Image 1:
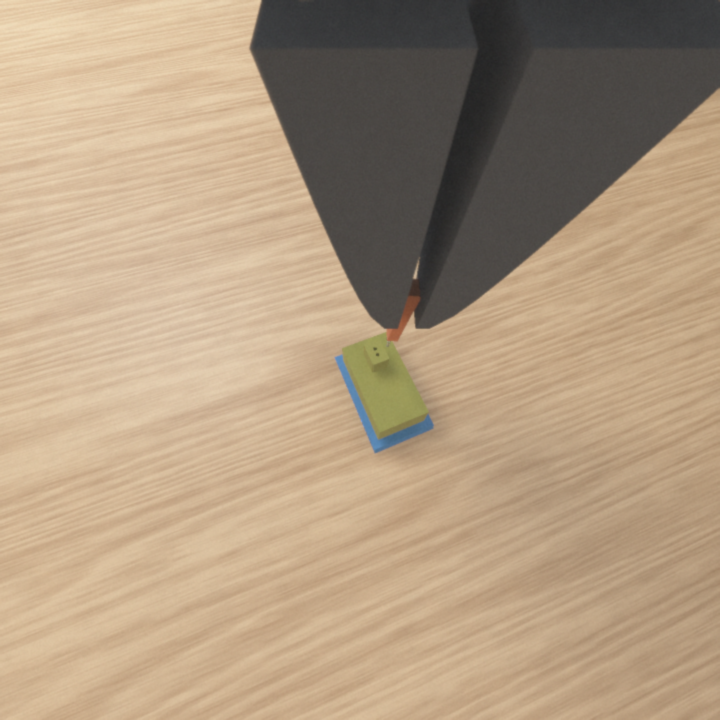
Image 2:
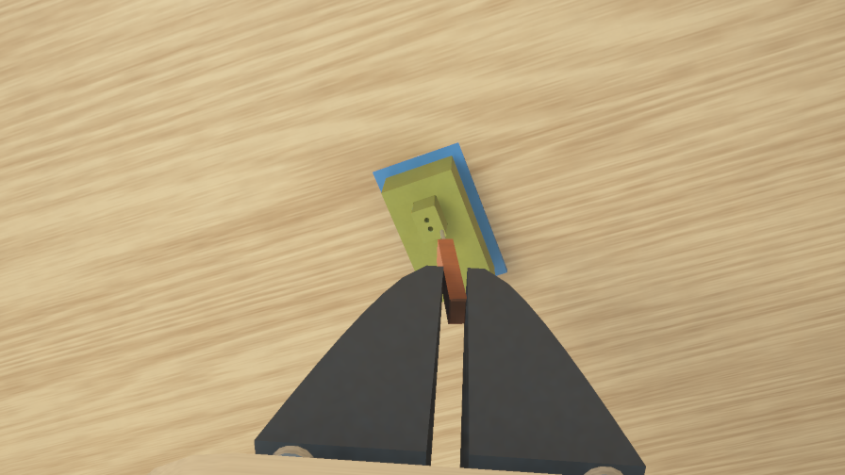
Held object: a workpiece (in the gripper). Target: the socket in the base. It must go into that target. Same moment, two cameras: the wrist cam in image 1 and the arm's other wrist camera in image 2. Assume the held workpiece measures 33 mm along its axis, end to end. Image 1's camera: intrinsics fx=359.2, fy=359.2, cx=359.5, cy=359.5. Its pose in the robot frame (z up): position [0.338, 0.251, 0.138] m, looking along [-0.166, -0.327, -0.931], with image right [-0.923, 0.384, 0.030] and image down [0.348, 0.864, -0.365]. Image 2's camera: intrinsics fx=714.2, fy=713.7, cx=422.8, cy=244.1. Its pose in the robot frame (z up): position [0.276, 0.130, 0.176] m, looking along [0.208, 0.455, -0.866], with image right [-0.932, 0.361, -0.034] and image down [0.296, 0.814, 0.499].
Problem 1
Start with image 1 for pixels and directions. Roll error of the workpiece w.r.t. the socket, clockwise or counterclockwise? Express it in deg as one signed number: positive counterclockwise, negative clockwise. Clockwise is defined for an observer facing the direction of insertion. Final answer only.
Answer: -23

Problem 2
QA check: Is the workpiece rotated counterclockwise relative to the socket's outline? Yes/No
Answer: No

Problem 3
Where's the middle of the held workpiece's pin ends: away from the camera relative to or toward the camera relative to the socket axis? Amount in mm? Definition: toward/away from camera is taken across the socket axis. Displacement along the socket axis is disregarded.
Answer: 1 mm away

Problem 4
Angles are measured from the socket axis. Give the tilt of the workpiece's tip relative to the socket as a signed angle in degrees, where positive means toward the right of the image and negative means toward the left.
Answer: -8°

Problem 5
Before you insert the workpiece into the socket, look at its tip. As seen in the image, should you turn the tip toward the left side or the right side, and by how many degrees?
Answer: The right side, 8 degrees

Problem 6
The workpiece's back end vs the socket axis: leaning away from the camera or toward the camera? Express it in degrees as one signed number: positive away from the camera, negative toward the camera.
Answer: -1

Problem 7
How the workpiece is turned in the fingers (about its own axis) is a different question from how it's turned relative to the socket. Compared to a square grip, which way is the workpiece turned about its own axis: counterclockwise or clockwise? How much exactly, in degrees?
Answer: 0°
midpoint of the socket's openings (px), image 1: (376, 351)
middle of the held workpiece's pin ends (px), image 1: (387, 342)
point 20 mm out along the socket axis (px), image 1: (379, 322)
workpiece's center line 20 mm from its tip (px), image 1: (401, 312)
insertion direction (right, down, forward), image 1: [0.00, 0.43, 0.90]
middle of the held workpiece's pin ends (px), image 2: (441, 236)
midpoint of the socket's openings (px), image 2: (428, 224)
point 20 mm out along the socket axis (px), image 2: (423, 261)
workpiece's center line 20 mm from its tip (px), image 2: (450, 278)
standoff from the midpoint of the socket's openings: 7 mm
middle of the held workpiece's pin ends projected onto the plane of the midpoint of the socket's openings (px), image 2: (442, 224)
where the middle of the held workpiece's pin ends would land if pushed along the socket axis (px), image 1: (386, 351)

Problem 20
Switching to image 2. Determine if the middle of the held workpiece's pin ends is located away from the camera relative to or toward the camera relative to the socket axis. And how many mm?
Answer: 0 mm
